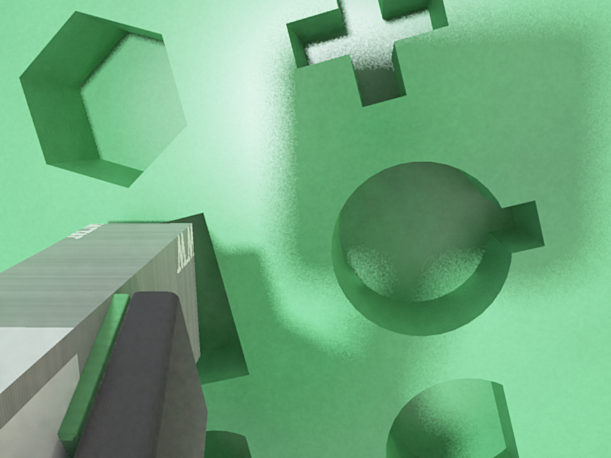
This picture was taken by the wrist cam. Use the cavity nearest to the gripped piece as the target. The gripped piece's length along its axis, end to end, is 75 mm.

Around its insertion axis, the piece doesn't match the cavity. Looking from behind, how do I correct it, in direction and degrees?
Counter-clockwise by 14°

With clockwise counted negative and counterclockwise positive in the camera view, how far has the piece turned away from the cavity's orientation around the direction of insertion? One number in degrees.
-14°

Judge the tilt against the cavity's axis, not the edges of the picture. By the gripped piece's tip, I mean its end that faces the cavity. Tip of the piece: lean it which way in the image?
Right

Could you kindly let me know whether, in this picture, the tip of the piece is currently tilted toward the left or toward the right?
The tip is tilted toward the left.

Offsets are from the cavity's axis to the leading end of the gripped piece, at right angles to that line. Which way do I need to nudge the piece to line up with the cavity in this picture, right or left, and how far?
Right, 1.2 mm

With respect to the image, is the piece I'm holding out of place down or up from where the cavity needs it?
up

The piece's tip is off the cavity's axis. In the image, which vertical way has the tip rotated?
Up
